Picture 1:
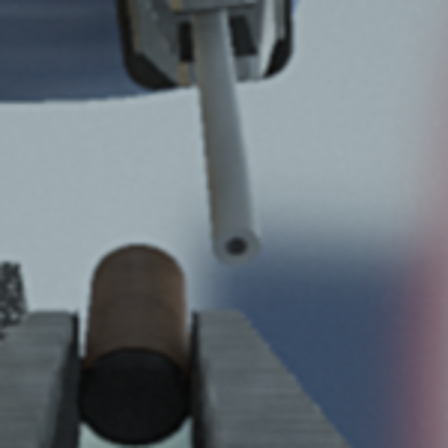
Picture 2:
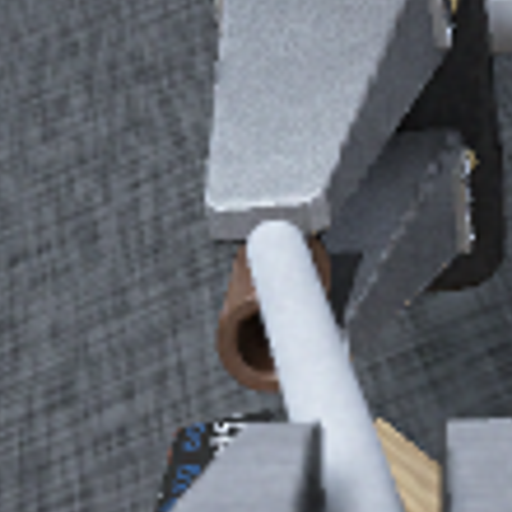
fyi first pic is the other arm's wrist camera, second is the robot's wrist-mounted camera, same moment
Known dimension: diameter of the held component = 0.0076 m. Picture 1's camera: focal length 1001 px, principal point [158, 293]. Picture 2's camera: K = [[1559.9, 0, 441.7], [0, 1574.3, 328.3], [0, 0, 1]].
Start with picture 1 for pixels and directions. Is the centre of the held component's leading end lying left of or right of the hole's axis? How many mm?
Right, 15.3 mm

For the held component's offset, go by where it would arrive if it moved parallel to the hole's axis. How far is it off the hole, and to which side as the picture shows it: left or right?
15.3 mm to the right

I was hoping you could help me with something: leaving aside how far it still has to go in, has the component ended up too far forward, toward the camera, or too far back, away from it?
forward

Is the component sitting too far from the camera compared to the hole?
No

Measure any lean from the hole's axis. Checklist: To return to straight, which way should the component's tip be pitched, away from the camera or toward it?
The tip should be pitched 9° toward the camera.
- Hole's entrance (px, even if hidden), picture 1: [138, 284]
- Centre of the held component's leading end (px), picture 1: [236, 246]
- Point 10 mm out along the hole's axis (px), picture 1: [139, 253]
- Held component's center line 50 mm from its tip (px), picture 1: [217, 92]
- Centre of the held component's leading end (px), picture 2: [276, 249]
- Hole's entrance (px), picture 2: [270, 344]
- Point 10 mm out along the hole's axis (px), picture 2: [265, 375]
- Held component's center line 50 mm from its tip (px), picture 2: [328, 413]
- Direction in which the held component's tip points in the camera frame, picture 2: [-0.20, -0.37, 0.91]
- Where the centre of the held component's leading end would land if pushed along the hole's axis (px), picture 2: [278, 234]
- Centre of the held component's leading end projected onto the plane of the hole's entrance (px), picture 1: [239, 264]
